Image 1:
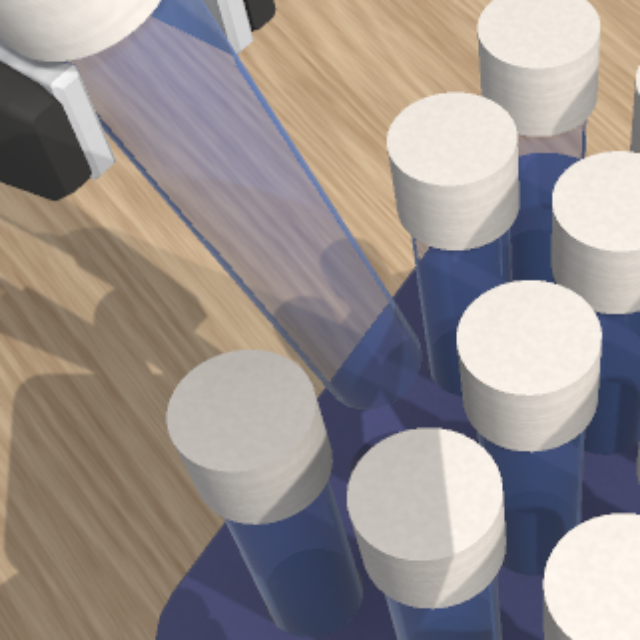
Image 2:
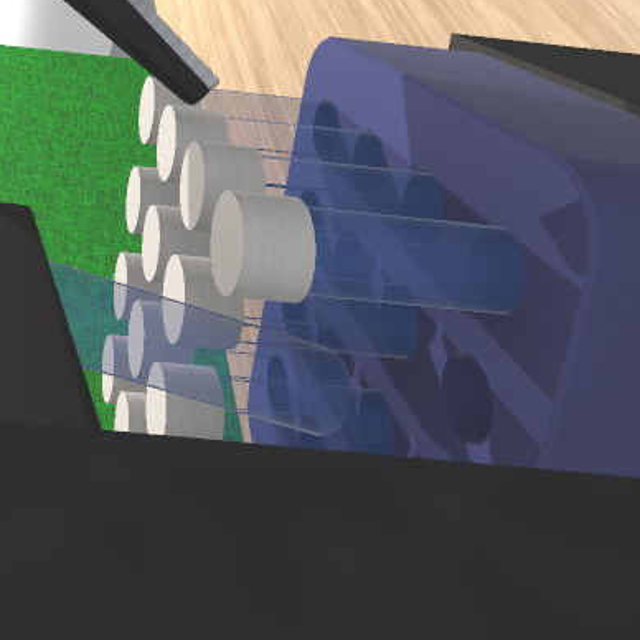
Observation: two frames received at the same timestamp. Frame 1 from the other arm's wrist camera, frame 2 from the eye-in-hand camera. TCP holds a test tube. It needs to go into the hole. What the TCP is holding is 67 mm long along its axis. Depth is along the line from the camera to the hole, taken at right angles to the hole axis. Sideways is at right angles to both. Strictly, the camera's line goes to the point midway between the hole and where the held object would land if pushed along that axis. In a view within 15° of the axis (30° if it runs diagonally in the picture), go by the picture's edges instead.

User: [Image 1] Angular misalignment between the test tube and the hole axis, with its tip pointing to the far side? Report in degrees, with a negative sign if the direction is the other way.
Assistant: 8
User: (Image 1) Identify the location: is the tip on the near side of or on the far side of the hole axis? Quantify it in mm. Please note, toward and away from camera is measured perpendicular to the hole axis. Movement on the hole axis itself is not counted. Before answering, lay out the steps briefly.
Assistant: Image 1: tip at (375, 366), hole at (397, 470)
Image 2: tip at (326, 392), hole at (465, 397)
Let g be the gap along the axis, d the offset away from image 1's camera, and s the offset to the right in image 1
s ≈ 0.0 mm
In image 1 it looks 11.9 mm out along the axis: 0.55 g + 0.83 d = 11.9
In image 2 it looks 17.2 mm out along the axis: 0.85 g - 0.07 d + 0.51 s = 17.2
Solving: g = 20.3 mm, d = 0.9 mm
=> far side, 0.9 mm
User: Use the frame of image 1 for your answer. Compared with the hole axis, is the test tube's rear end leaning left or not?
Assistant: yes
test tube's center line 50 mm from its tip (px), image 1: (144, 56)
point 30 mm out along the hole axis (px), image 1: (364, 314)
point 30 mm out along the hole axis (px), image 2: (256, 378)
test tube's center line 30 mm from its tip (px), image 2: (131, 333)
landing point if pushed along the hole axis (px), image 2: (467, 405)
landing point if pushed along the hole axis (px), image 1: (396, 464)
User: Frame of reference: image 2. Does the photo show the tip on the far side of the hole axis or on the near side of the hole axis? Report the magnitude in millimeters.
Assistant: near side, 0.1 mm
